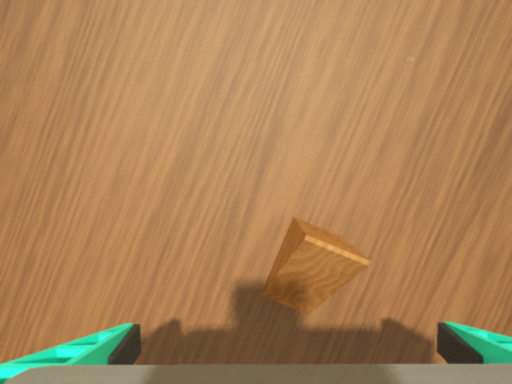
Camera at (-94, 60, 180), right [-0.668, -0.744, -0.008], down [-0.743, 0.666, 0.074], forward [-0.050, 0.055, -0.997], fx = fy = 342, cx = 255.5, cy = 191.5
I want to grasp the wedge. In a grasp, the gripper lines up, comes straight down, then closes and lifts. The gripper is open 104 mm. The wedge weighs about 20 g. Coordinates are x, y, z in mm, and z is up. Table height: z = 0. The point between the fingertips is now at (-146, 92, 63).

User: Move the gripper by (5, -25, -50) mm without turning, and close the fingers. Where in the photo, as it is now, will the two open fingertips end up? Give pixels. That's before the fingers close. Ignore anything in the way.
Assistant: (205, 248) and (416, 246)

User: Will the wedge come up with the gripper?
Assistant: Yes

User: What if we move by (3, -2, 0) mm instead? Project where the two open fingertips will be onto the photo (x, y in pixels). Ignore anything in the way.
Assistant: (138, 328) and (434, 327)

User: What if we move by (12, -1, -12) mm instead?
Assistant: (133, 298) and (403, 297)
